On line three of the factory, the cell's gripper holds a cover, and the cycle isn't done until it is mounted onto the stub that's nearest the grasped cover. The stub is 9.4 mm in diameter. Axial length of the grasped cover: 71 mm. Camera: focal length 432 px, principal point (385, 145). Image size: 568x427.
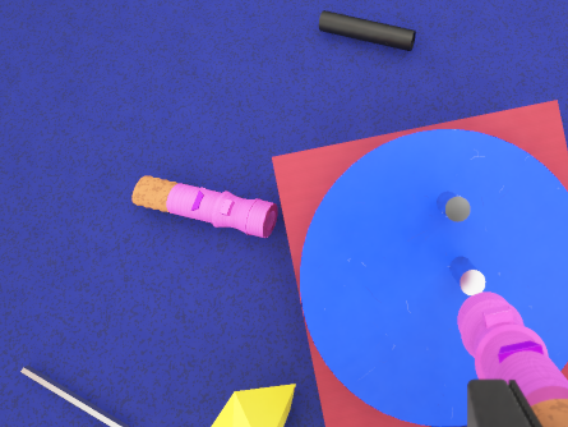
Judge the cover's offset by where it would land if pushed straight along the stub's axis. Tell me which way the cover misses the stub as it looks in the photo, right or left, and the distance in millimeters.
Left, 2.2 millimeters
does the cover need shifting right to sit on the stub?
yes
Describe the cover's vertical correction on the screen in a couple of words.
Move it up
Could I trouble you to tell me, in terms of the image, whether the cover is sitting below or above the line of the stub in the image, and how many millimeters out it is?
Below, 3.7 mm
